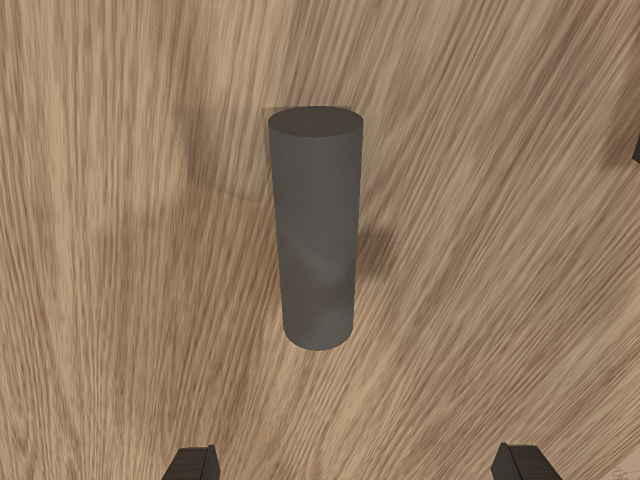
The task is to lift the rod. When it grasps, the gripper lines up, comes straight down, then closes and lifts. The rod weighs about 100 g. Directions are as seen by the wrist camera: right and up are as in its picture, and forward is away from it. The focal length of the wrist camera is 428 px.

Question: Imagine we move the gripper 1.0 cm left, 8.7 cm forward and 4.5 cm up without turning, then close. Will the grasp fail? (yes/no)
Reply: no
